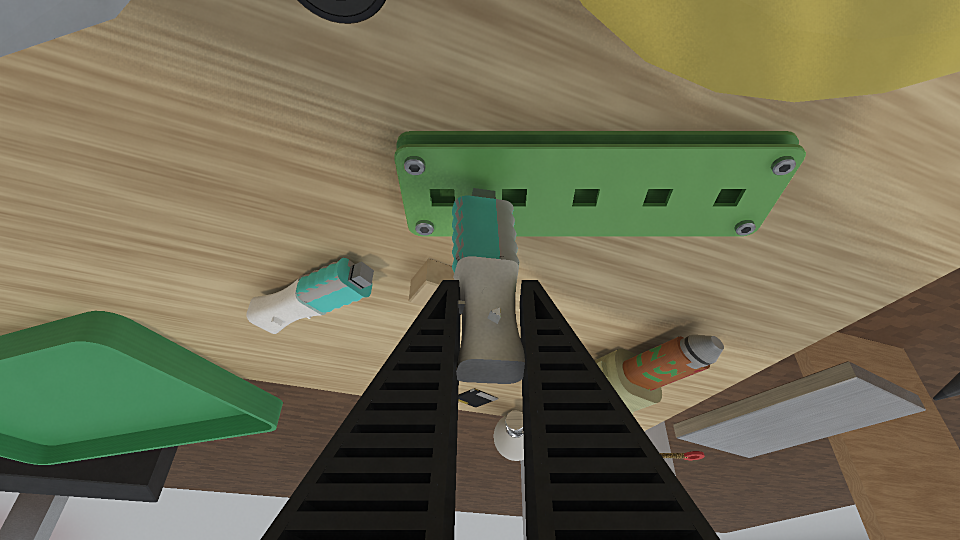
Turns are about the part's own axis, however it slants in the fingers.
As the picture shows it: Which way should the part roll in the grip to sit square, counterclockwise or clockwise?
counterclockwise
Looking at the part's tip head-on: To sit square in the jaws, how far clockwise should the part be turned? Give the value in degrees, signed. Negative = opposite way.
+13
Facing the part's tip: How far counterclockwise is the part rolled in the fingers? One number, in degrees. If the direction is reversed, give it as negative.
+13
